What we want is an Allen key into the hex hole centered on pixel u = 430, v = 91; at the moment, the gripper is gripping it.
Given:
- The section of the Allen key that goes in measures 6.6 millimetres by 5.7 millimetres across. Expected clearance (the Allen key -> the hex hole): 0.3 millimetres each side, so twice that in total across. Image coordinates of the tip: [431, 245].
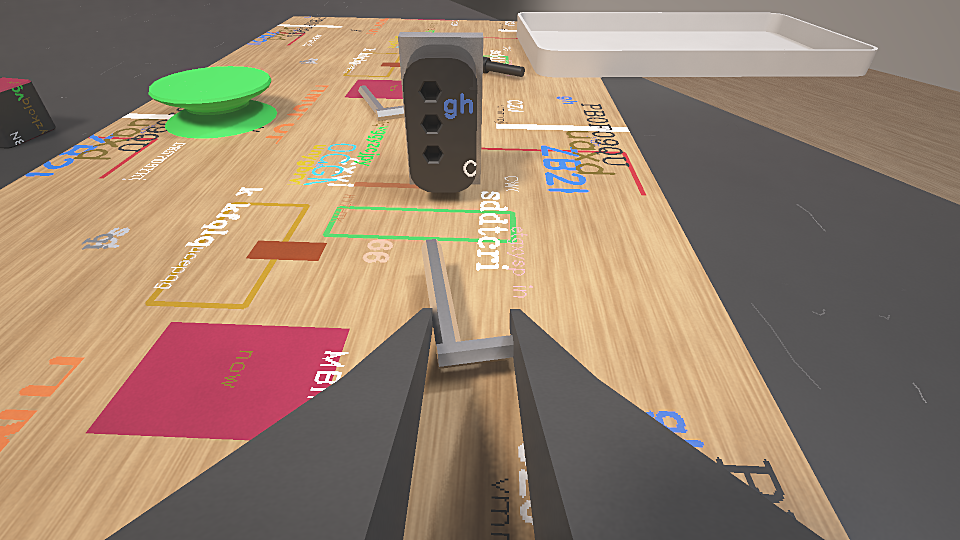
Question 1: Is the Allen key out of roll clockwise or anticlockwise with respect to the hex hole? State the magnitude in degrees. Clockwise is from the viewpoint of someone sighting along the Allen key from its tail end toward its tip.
0°
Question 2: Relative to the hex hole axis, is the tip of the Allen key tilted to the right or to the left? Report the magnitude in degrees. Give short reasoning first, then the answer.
Tip at [431, 245]
50 mm back along its center line: [452, 364]
If it were straight, that would be at [421, 361]
The difference has a component of 31.1 px to the right
At about 4.01 px/mm, that's 31.1 / 4.01 = 7.8 mm
Its tail end leans asin(7.8 / 50) = 9° that way, so its tip points to the left
Answer: 9° left
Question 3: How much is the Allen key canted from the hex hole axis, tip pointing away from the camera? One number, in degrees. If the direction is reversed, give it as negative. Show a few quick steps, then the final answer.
Tip at [431, 245]
50 mm back along its center line: [452, 364]
If it were straight, that would be at [421, 361]
The difference has a component of 1.8 px further from the camera
At about 2.7 px/mm, that's 1.8 / 2.7 = 0.7 mm
Its tail end leans asin(0.7 / 50) = 1° that way, so its tip points nearer to the camera
Answer: -1
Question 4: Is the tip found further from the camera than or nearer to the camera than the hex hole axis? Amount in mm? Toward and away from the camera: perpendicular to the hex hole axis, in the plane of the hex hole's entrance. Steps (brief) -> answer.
Tip at [431, 245], hex hole at [430, 91]
Gap along the axis ≈ 47.0 mm
Pushed straight in, it lands at [436, 179]
Its miss has a component of 85.3 px further from the camera
Scale that way ≈ 2.49 px/mm
Offset = 85.3 / 2.49 = 34.3 mm
Answer: 34.3 mm further
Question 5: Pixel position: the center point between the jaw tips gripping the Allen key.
[471, 316]
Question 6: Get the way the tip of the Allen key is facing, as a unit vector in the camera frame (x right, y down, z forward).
[-0.18, -0.64, 0.75]
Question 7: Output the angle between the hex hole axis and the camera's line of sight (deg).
18
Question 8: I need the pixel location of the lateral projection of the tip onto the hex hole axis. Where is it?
[421, 145]
